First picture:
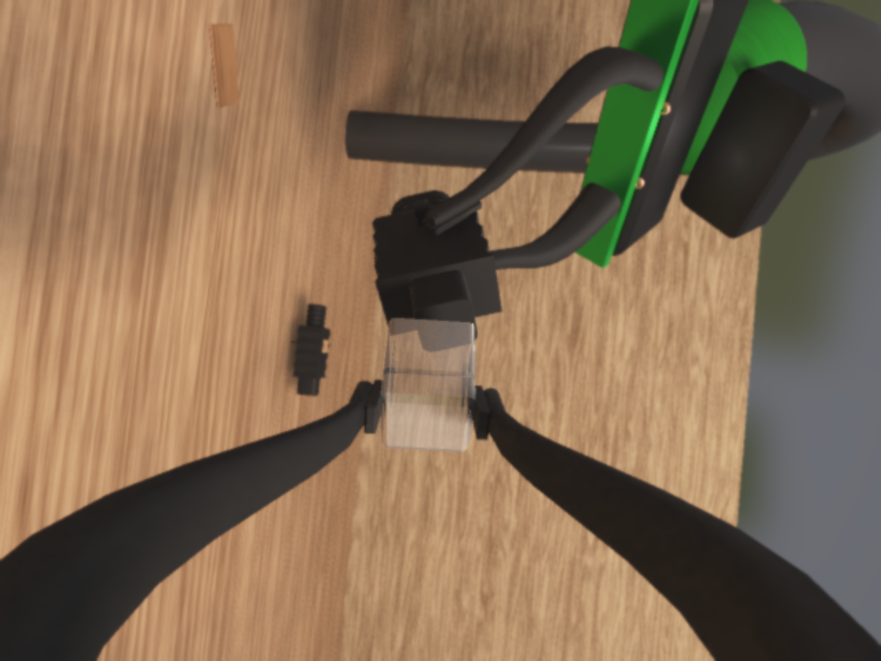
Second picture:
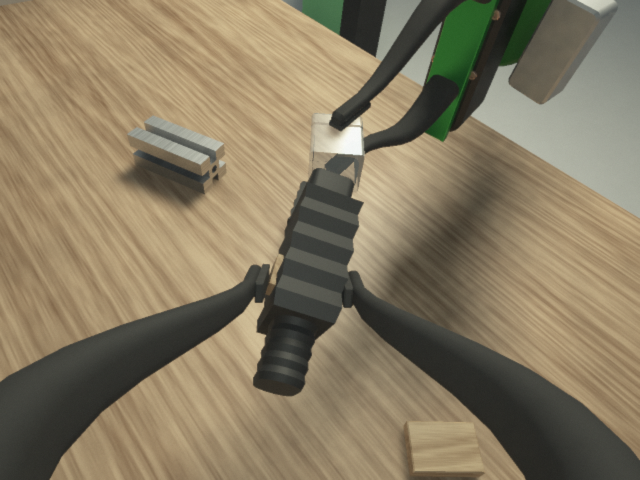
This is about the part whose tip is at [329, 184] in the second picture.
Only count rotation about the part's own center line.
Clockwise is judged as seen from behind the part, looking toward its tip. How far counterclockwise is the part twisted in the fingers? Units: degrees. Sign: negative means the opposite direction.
-12.7
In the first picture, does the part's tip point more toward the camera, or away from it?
Toward
